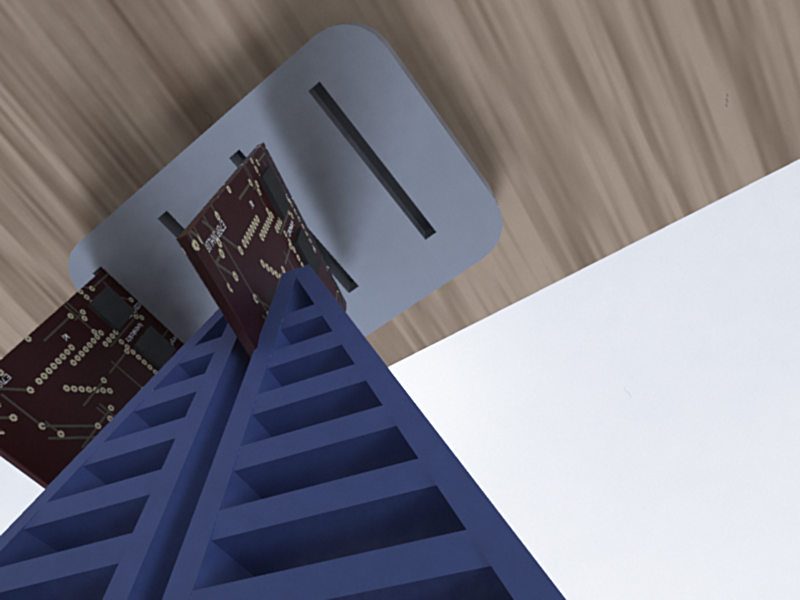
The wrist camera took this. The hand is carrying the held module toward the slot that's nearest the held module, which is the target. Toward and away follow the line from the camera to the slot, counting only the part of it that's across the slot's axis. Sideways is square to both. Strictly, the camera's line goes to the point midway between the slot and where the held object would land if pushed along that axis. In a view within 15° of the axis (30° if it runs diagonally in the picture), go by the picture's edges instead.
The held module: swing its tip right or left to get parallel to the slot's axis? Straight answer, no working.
Right
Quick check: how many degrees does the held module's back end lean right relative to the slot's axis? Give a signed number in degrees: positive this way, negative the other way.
+3
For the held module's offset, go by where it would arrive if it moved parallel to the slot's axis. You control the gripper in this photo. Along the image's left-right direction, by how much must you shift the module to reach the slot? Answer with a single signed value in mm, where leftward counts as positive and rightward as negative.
+1.9 mm
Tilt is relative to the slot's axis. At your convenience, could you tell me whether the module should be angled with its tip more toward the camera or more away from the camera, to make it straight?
Toward
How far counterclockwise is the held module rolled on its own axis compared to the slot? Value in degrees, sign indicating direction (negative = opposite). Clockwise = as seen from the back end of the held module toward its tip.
-14
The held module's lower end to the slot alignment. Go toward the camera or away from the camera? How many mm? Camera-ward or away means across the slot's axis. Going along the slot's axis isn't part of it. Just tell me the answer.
3.3 mm away
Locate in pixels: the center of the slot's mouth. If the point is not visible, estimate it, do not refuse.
(297, 225)
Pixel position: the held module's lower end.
(304, 228)
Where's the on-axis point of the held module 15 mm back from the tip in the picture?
(298, 251)
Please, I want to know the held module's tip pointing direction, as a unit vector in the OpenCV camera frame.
[-0.06, -0.42, 0.91]
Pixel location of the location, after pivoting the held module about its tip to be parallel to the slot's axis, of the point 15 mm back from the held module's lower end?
(293, 254)
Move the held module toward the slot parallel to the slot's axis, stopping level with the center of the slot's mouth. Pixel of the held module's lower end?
(309, 217)
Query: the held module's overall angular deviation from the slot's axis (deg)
5
